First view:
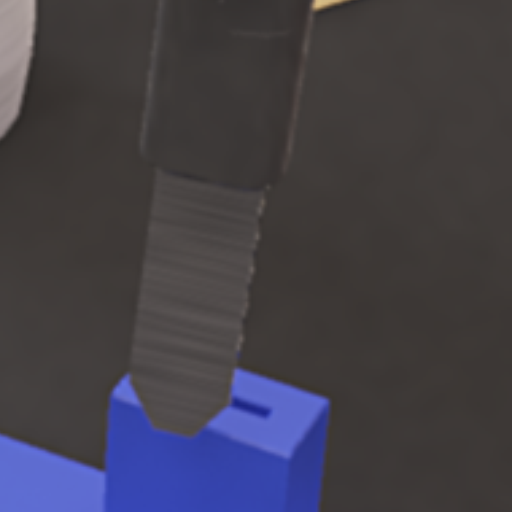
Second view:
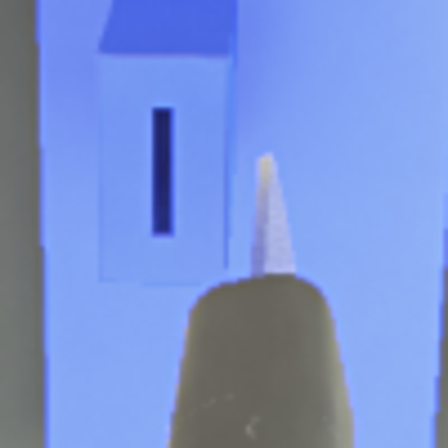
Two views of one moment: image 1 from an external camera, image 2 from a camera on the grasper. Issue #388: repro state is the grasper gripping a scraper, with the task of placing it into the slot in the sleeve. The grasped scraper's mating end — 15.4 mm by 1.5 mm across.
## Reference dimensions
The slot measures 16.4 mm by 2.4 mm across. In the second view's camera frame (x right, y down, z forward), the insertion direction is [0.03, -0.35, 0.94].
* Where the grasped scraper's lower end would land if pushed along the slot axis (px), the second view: (279, 188)
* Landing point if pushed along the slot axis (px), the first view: (172, 444)
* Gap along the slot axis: 2.4 mm

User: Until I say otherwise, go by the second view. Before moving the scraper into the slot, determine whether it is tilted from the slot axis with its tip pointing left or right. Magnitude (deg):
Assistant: Right, 0.9°
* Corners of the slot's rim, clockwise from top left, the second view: (152, 107), (173, 108), (172, 236), (152, 235)
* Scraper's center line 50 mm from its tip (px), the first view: (213, 160)

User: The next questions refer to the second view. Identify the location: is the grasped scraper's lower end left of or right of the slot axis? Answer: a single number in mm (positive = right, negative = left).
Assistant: 14.1

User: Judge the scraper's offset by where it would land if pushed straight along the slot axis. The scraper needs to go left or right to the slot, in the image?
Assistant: Left
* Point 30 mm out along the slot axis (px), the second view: (144, 278)
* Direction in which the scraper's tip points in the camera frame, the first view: [-0.08, 0.84, 0.53]

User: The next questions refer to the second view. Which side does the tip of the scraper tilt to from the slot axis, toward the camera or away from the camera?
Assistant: Away

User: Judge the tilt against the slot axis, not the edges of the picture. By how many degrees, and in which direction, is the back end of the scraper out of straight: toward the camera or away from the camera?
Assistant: 3.0°, toward the camera
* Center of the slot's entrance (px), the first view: (220, 396)
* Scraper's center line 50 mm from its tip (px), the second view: (271, 373)
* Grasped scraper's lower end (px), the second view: (279, 195)
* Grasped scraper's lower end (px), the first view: (173, 432)
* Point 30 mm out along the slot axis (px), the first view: (233, 237)

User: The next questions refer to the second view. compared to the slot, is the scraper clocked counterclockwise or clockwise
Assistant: counterclockwise
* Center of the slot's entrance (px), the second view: (162, 172)
